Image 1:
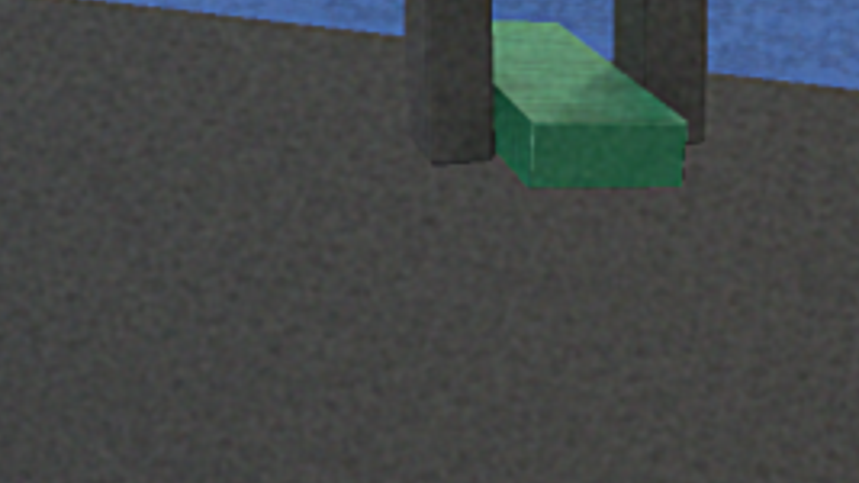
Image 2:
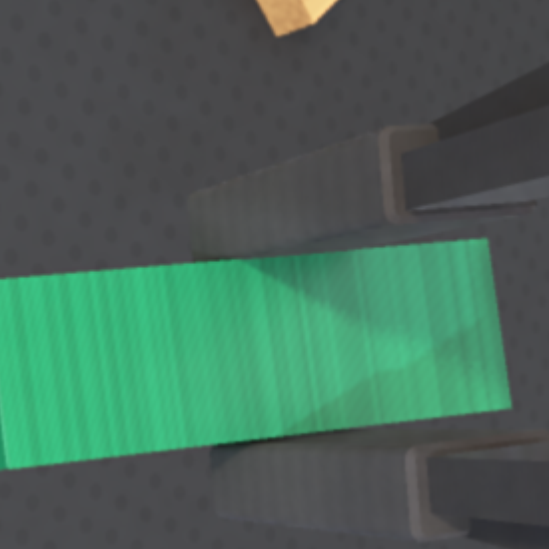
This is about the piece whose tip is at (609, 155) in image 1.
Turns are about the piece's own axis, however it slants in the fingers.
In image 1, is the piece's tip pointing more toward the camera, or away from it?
toward
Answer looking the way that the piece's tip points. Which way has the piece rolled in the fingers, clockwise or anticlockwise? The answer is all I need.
anticlockwise
